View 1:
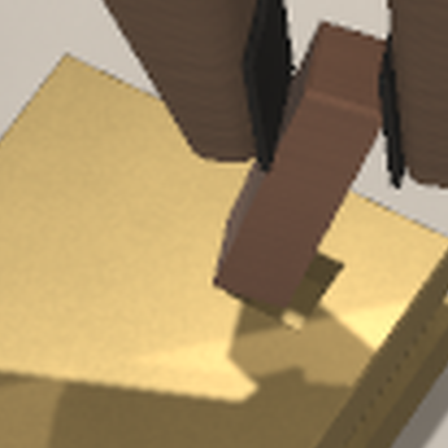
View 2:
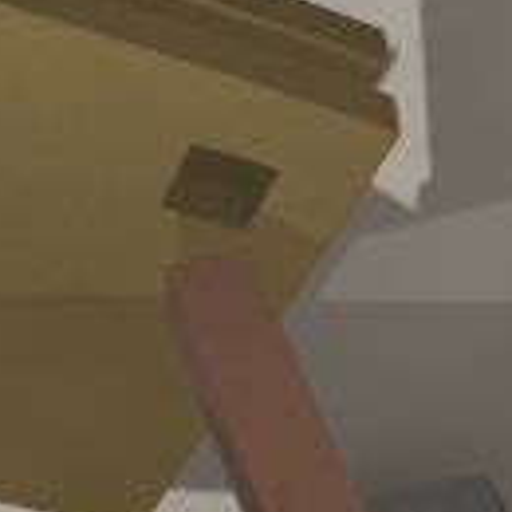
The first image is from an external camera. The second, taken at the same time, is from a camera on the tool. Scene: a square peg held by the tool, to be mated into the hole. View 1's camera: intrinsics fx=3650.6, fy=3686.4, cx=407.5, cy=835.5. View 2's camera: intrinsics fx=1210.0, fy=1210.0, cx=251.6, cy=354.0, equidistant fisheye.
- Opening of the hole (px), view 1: (285, 278)
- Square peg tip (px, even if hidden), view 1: (256, 264)
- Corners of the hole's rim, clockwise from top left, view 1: (271, 229), (344, 264), (298, 329), (226, 293)
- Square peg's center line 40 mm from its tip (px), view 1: (342, 92)
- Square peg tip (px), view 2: (203, 280)
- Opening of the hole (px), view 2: (219, 189)
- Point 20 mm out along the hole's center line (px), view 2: (218, 340)
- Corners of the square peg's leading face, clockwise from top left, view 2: (169, 265), (239, 248), (235, 293), (168, 310)
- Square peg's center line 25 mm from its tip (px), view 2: (295, 497)
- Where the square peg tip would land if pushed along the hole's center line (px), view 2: (204, 220)
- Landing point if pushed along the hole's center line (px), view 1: (264, 310)
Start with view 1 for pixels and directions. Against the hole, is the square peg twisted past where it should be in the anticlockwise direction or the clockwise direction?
anticlockwise
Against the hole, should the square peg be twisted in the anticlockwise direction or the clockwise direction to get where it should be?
clockwise
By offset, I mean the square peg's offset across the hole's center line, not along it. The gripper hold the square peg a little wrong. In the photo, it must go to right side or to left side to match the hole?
Right side
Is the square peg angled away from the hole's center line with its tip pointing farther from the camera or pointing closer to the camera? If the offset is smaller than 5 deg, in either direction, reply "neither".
Farther
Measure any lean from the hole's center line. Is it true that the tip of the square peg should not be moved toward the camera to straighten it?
No
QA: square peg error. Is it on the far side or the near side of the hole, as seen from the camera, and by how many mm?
Near side, 3 mm
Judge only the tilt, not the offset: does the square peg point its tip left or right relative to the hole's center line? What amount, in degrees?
Left, 16 deg
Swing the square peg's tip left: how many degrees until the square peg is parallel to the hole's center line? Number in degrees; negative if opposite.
-16
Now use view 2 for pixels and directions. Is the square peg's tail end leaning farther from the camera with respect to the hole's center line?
Yes
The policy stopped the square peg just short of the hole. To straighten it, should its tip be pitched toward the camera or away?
Its tip should be pitched away from the camera.
